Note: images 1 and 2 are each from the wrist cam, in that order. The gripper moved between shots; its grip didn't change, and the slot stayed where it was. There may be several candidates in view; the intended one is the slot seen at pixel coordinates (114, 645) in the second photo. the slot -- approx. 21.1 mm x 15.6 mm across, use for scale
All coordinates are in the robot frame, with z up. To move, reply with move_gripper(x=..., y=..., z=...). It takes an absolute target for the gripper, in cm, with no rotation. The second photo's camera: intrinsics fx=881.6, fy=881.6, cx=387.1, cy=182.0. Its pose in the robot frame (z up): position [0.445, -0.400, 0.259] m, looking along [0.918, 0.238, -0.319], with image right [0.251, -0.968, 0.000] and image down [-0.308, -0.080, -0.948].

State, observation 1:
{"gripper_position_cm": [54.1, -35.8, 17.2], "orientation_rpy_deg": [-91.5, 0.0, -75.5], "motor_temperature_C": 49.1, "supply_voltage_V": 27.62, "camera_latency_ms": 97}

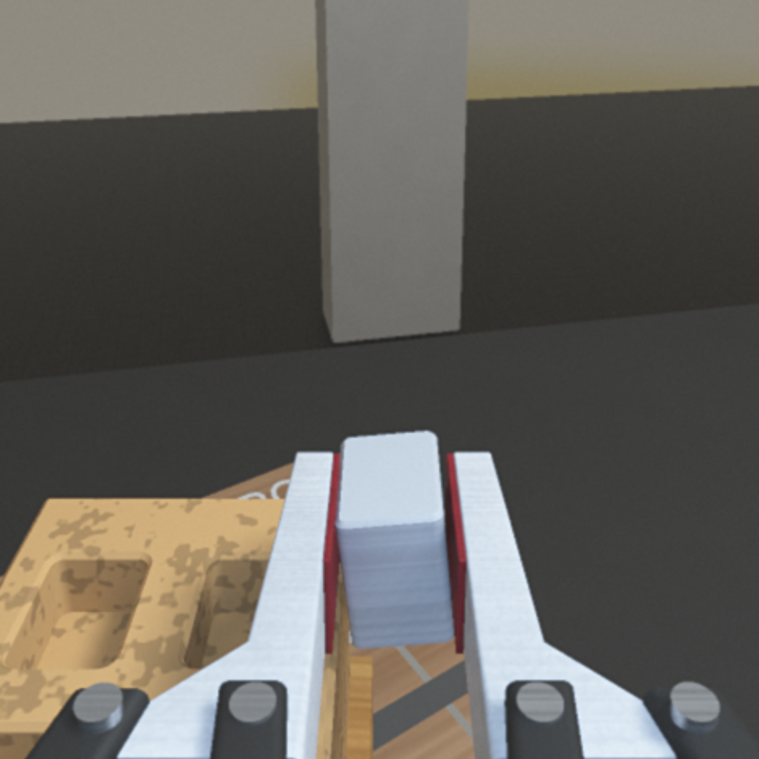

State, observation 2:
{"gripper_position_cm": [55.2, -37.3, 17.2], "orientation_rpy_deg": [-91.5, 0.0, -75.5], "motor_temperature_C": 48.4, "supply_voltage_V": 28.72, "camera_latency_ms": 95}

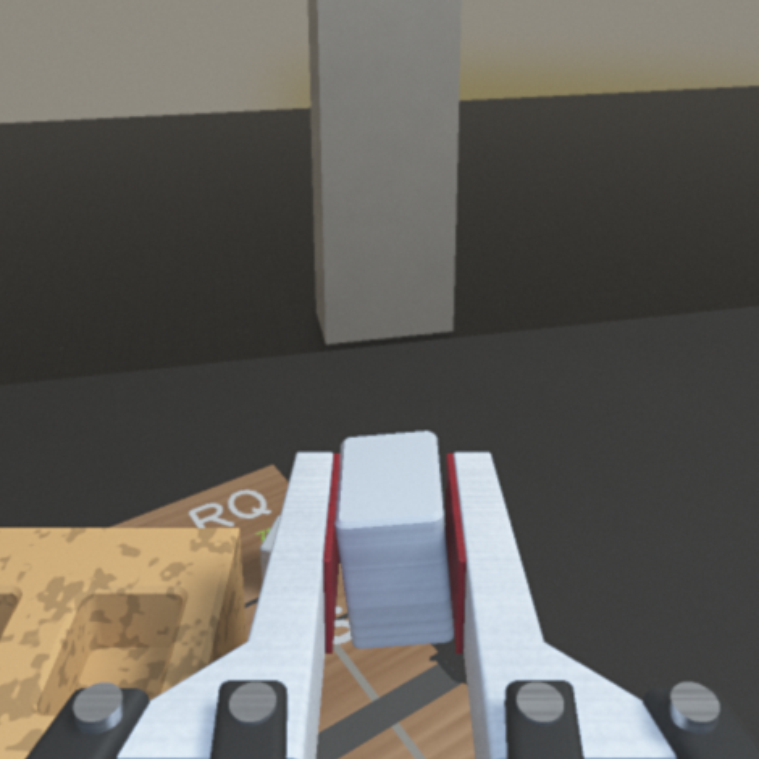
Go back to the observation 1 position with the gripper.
move_gripper(x=54.1, y=-35.8, z=17.2)

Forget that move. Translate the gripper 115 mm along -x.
move_gripper(x=43.7, y=-37.3, z=17.2)

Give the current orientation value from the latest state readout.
[-91.5, 0.0, -75.5]
